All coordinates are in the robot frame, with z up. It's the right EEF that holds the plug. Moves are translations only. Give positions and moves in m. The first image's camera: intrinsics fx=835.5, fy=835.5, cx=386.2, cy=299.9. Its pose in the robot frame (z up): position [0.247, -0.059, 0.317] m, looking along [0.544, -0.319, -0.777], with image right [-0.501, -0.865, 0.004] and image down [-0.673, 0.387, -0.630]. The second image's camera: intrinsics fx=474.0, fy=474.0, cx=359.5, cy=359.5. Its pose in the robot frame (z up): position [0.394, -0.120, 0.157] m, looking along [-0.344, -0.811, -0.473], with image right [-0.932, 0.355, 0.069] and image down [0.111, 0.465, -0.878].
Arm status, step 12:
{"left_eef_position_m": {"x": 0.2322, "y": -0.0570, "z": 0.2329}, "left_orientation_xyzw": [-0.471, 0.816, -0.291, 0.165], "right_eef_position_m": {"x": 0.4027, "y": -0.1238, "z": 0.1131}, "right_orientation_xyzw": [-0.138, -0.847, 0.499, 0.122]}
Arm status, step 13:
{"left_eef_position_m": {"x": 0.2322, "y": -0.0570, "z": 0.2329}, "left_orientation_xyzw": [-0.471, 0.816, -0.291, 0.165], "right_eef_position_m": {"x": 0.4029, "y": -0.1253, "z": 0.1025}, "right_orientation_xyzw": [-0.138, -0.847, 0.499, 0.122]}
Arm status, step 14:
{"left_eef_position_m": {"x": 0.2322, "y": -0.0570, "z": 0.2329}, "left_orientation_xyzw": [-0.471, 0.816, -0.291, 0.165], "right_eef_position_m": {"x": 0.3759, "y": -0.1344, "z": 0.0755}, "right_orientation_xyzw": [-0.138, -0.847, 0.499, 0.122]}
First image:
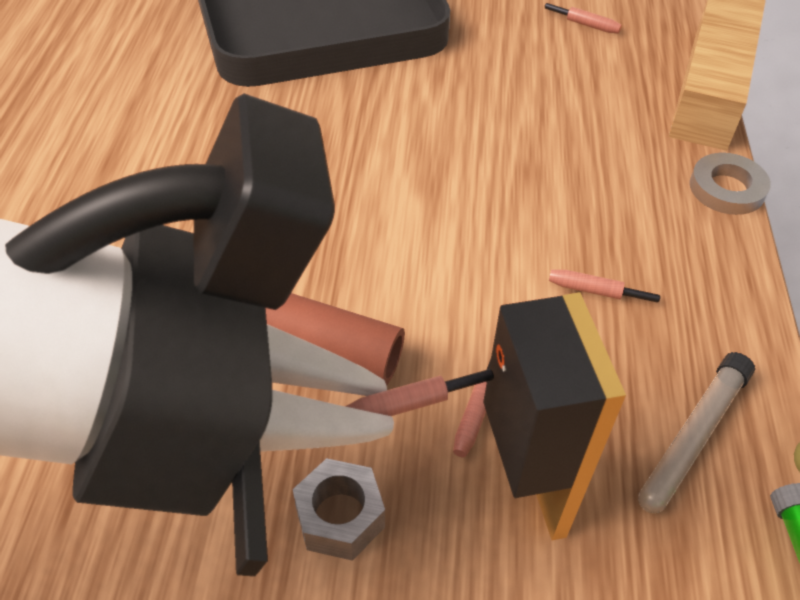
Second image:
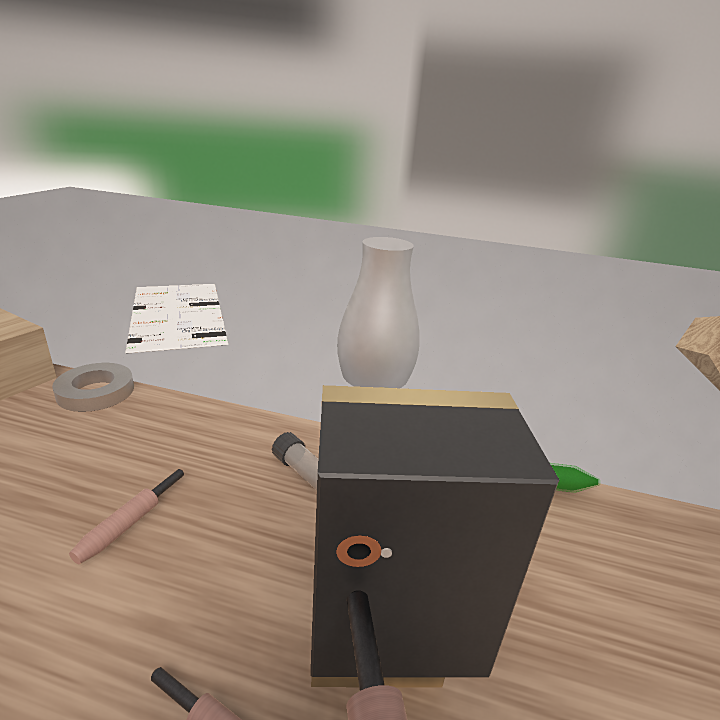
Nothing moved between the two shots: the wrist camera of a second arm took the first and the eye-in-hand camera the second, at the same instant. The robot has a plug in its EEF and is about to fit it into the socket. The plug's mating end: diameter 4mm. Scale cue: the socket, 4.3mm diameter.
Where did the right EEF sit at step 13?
{"x": 0.4029, "y": -0.1253, "z": 0.1025}

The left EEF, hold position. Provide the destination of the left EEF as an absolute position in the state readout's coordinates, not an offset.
{"x": 0.2322, "y": -0.0570, "z": 0.2329}
